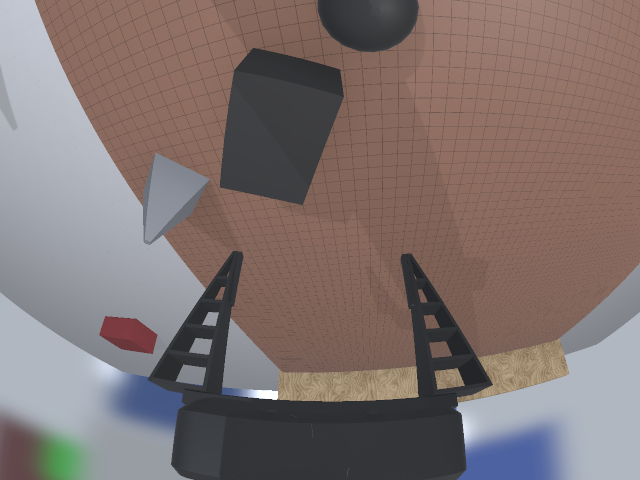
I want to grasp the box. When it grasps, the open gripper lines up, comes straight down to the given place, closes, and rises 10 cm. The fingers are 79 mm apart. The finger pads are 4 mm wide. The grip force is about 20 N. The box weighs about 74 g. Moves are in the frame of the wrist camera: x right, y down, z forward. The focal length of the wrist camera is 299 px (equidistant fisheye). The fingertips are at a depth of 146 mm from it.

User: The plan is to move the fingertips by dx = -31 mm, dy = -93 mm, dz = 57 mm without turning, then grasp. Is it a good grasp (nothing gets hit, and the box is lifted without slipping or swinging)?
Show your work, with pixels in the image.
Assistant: Open fingertips: (226, 123) and (333, 121)
Their height above the table: 18 mm
Way in: clear.
The fingers overlap it by 34 mm from their tips.
Width at the pads: 66 mm
Once gripped, the pads press on it about 15° from head-on.
Weight: about 74 g
Center of mass: (277, 126), 0 mm horizontally from the middle of where it's gripped
The pads can hold that.
Answer: Yes
